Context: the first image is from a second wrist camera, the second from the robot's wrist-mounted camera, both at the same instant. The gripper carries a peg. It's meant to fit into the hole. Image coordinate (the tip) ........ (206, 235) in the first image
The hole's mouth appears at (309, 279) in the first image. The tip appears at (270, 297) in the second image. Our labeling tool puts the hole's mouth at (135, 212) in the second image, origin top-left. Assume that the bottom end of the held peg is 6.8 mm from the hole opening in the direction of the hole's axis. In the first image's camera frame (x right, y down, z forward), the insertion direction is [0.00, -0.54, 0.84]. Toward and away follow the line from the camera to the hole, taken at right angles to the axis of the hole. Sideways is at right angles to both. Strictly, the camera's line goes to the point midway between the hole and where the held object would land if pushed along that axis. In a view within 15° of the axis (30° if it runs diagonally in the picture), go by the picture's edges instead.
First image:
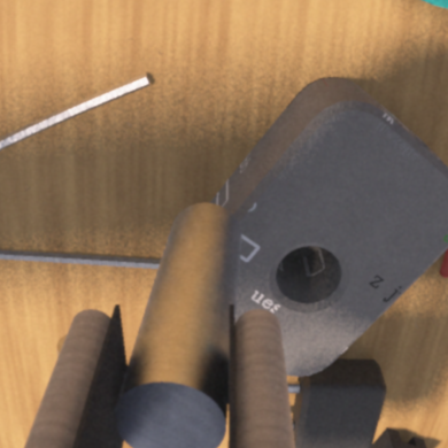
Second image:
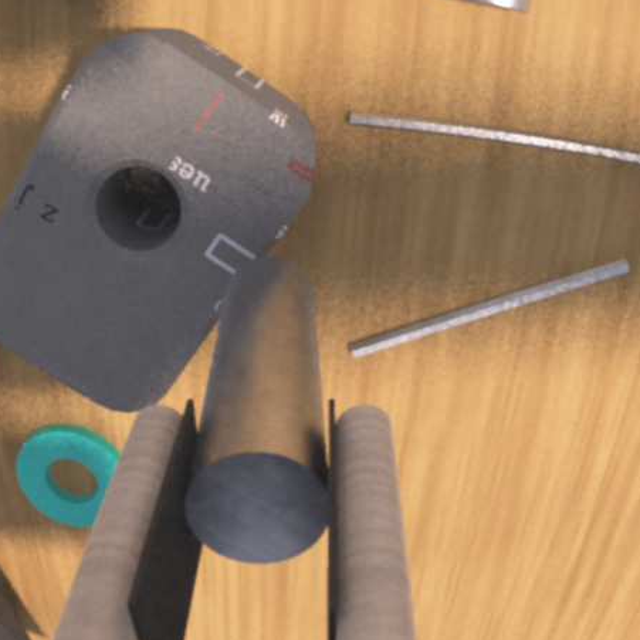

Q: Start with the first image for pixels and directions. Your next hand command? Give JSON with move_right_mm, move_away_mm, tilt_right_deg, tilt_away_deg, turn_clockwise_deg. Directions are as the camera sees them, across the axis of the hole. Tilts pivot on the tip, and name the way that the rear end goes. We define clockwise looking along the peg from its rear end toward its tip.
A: {"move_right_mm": 24.9, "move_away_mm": 18.6, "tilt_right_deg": 3, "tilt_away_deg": 0, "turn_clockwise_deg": 0}
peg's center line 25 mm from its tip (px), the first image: (195, 290)
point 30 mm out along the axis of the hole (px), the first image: (324, 347)
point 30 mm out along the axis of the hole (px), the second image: (89, 265)
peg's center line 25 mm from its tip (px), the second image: (266, 357)
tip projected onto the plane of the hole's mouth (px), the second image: (272, 284)
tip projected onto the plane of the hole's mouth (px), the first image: (207, 223)
